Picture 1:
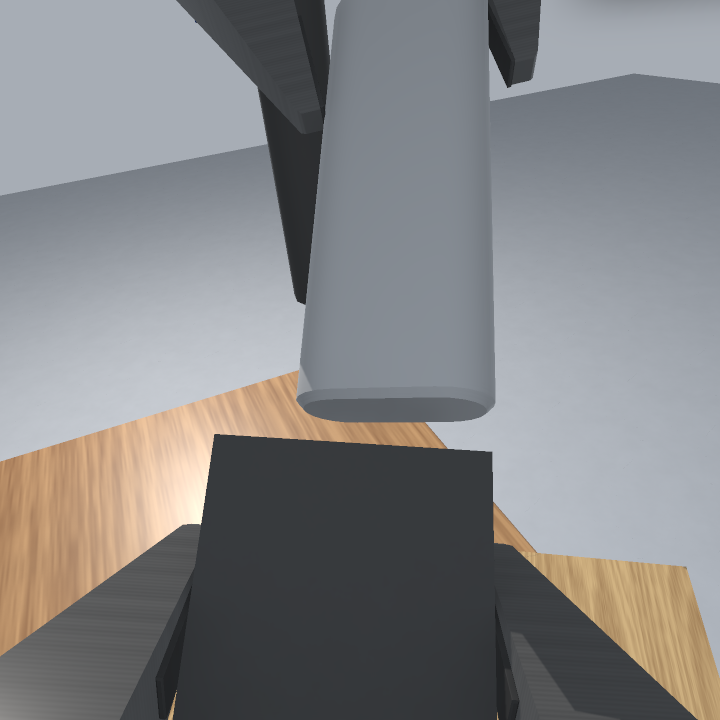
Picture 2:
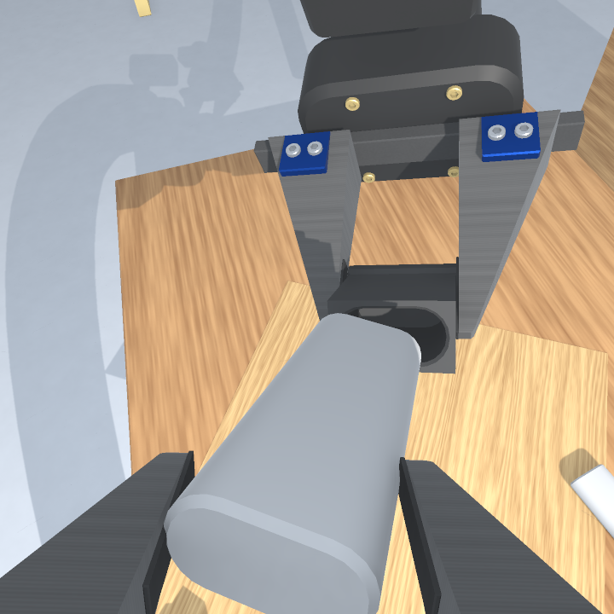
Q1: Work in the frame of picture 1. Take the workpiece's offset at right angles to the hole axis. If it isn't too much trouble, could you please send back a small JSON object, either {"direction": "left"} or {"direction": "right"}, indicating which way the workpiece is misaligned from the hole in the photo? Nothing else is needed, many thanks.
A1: {"direction": "right"}

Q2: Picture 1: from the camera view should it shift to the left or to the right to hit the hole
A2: to the left
